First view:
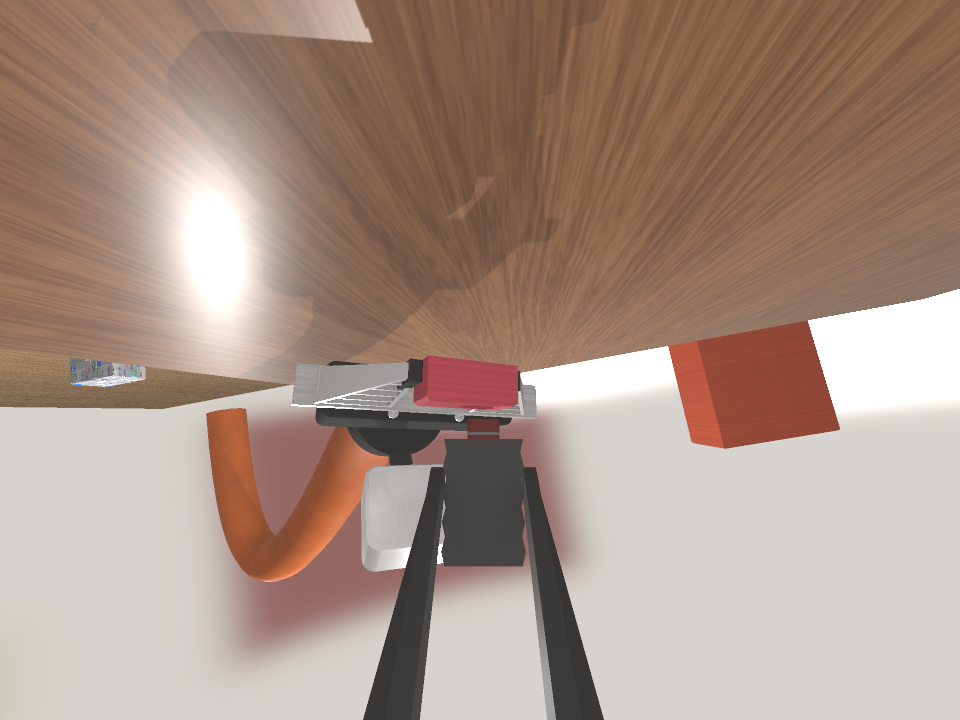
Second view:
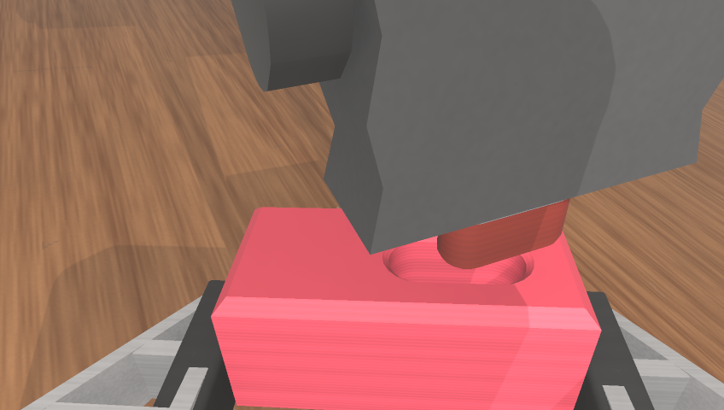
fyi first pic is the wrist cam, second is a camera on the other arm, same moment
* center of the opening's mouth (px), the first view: (478, 407)
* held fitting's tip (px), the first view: (483, 419)
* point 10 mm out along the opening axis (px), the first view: (478, 433)
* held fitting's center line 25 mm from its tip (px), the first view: (483, 484)
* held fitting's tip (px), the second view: (499, 241)
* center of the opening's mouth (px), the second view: (457, 257)
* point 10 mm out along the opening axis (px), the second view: (465, 175)
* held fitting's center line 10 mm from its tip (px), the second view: (514, 148)
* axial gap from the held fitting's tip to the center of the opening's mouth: 4 mm
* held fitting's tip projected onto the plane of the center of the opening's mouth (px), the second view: (494, 275)
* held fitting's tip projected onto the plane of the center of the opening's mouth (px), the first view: (483, 408)
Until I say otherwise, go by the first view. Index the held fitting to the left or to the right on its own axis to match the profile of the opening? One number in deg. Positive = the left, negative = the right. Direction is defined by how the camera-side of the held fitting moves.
-26
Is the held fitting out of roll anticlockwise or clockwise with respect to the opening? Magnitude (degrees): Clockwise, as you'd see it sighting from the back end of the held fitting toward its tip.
26° anticlockwise
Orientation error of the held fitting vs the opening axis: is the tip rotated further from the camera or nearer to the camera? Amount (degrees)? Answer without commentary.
0°
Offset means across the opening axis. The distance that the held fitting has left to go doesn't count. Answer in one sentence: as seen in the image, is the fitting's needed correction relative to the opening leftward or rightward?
Its needed correction is leftward.
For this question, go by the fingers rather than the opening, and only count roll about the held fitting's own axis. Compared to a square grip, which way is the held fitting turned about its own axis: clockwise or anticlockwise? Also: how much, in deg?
0°
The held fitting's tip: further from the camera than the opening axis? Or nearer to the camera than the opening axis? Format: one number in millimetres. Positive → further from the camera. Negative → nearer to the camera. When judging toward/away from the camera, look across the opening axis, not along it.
+4
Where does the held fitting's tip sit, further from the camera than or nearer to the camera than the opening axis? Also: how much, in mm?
4 mm further
